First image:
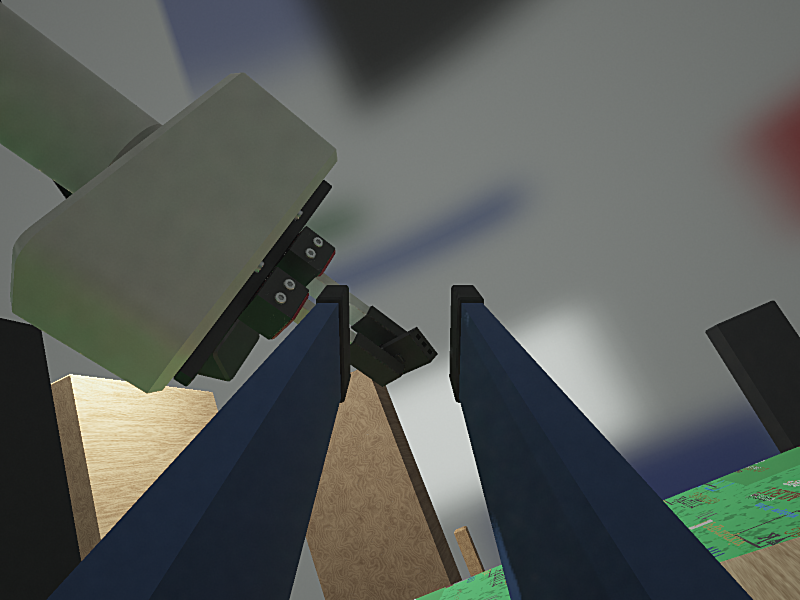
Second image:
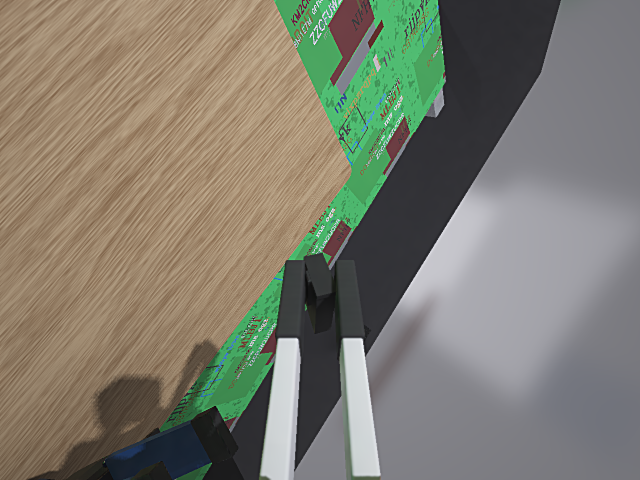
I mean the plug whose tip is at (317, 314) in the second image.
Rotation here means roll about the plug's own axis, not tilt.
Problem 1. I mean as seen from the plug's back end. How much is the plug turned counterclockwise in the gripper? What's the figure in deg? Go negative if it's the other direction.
17
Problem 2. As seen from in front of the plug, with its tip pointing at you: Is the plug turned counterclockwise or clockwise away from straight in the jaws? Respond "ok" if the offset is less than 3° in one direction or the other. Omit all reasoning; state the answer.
Clockwise
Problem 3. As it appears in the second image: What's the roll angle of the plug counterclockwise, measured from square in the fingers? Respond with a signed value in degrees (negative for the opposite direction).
17
